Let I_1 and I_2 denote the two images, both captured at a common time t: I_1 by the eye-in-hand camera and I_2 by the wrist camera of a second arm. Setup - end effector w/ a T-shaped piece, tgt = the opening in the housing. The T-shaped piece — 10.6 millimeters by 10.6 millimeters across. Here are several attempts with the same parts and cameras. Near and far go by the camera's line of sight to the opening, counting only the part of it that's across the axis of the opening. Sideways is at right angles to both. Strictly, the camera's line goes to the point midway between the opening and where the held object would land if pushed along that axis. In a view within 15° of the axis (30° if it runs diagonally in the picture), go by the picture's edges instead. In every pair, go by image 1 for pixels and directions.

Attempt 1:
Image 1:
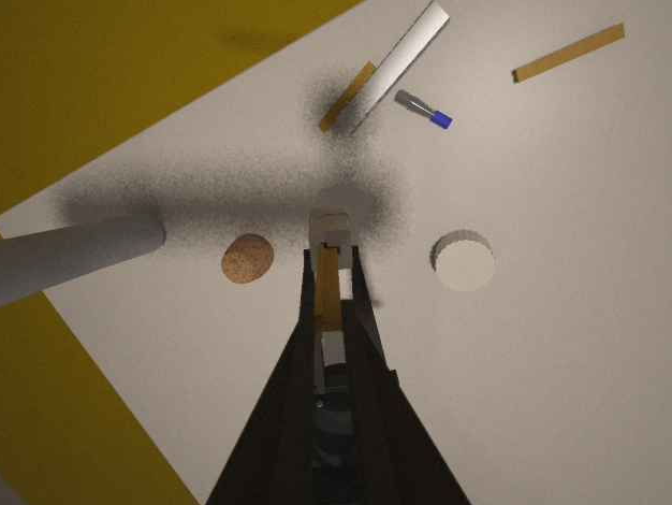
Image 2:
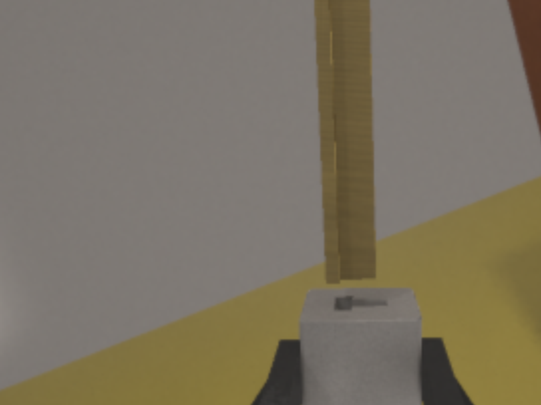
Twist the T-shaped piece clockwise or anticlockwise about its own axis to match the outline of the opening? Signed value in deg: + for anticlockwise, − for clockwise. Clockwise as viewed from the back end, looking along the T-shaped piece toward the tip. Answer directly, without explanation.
2

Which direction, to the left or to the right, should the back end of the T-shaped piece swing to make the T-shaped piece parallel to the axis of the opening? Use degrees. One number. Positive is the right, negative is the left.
1

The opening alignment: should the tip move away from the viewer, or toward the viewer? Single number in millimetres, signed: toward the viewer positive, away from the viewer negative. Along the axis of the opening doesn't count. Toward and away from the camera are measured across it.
-1.3
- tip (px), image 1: (327, 252)
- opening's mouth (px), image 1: (331, 251)
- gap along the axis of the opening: 5.6 mm

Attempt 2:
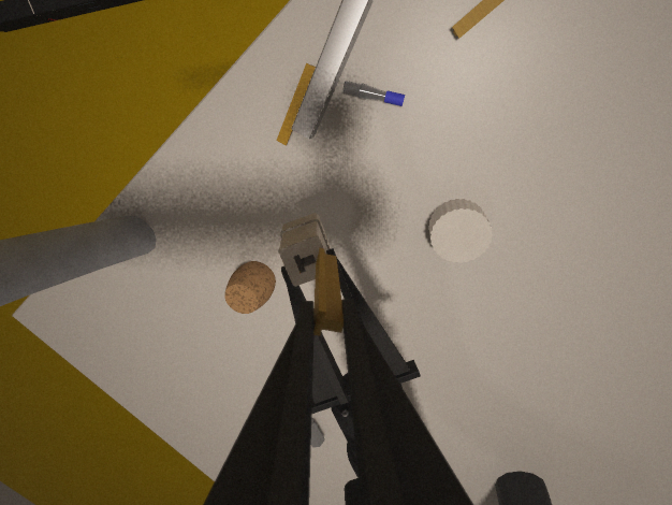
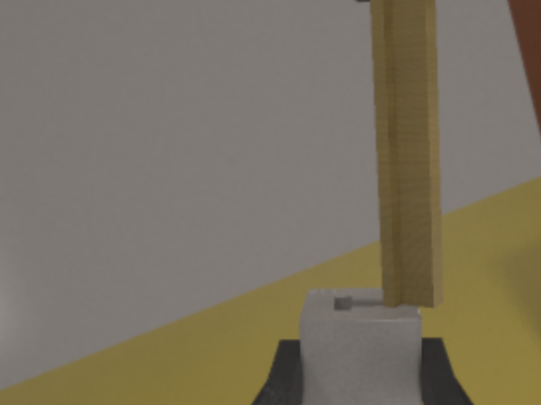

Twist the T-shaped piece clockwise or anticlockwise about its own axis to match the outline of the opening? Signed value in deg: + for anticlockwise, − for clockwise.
32

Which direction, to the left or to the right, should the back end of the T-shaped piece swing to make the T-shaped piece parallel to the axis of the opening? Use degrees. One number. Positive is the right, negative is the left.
2

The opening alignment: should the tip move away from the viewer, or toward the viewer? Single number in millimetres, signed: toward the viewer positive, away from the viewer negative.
-1.6
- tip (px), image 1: (326, 258)
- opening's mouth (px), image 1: (305, 261)
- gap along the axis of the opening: 0.4 mm

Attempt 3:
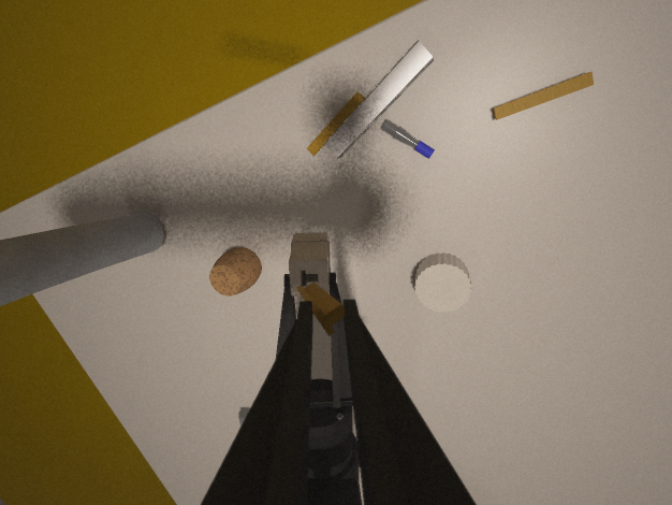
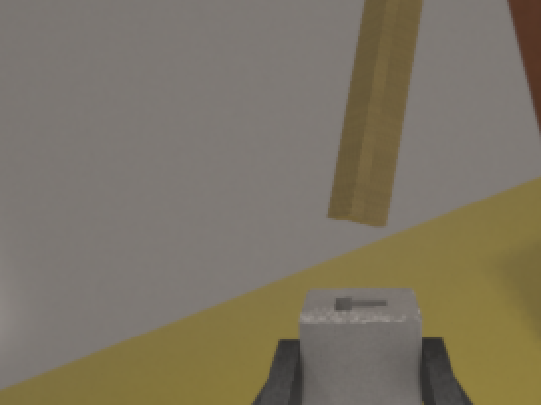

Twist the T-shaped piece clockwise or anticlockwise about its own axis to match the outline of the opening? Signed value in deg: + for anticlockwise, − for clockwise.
-28

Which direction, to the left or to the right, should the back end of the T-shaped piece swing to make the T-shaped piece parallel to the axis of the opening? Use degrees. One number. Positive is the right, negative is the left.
-8

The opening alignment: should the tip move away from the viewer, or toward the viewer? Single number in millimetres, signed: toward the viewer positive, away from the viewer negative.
0.0
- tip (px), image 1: (308, 290)
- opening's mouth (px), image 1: (309, 278)
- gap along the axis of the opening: 17.9 mm

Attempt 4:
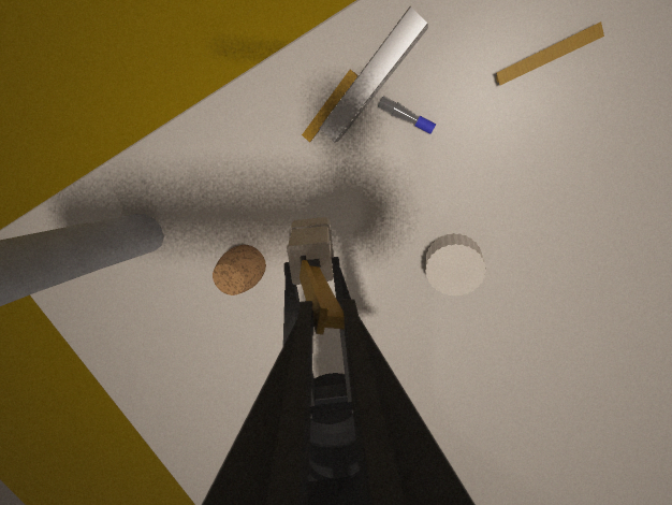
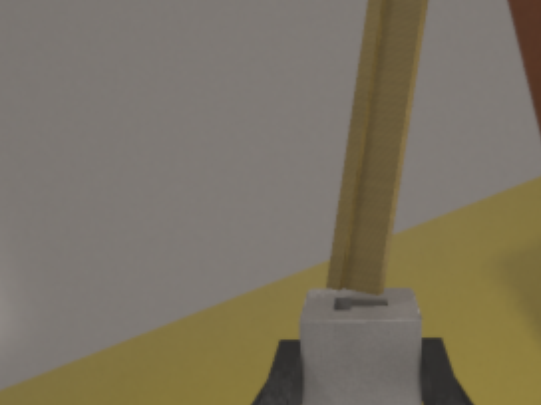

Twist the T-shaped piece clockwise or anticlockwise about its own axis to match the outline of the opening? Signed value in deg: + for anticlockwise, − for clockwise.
17

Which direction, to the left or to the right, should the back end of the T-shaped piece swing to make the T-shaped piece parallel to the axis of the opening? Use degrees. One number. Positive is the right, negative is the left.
-8

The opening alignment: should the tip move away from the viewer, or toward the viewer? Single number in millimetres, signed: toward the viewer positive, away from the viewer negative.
2.3
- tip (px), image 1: (309, 269)
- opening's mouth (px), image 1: (310, 263)
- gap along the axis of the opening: 3.6 mm

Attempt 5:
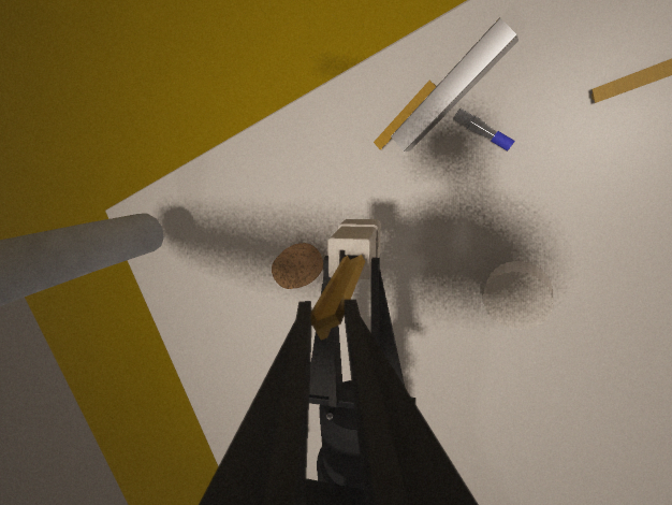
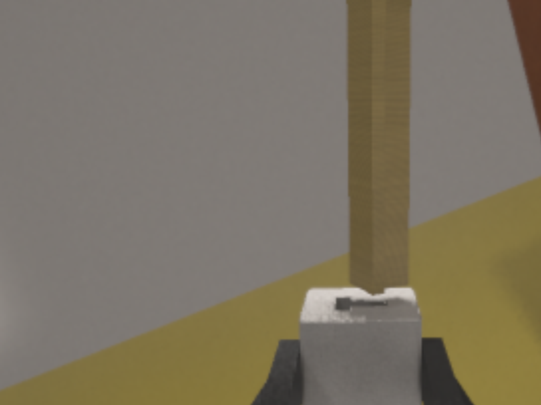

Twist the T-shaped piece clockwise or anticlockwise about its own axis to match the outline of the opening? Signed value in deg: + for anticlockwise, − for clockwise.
-28

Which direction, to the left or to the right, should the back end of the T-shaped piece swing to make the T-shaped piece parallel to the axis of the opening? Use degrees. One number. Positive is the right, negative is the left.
-1
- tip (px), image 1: (355, 261)
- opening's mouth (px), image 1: (348, 259)
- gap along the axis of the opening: 3.8 mm

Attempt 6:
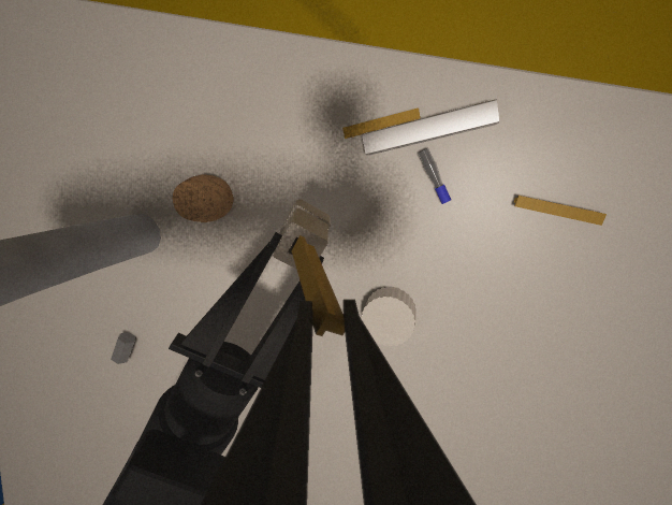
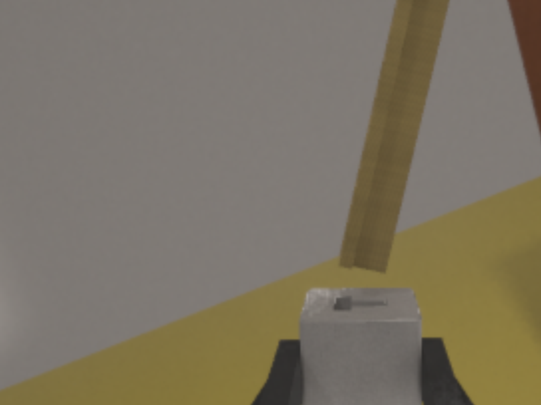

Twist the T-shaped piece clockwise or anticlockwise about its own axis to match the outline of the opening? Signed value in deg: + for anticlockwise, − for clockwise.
-2

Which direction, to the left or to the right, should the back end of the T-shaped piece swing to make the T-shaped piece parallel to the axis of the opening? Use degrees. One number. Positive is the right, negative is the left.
-13

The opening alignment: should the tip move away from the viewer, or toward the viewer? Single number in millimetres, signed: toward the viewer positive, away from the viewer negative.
-4.7
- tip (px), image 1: (304, 246)
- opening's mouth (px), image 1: (300, 249)
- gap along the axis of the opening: 6.9 mm
